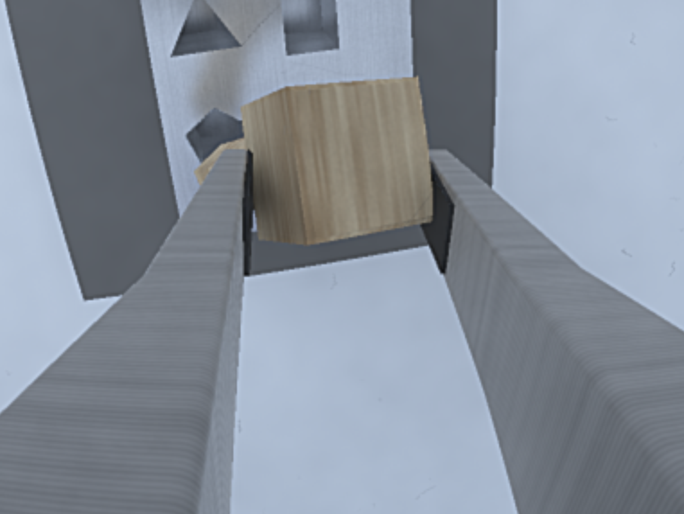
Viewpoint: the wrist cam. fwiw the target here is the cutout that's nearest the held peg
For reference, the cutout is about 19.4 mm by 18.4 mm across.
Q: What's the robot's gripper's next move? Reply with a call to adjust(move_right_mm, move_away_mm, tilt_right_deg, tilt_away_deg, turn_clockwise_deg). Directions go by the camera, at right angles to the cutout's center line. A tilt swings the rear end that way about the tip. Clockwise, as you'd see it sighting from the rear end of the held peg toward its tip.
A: adjust(0.1, 0.1, -17, 26, -5)
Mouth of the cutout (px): (219, 140)
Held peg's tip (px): (224, 177)
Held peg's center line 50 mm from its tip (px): (301, 166)
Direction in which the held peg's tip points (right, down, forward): [-0.37, 0.04, 0.93]
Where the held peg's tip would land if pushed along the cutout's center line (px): (218, 140)
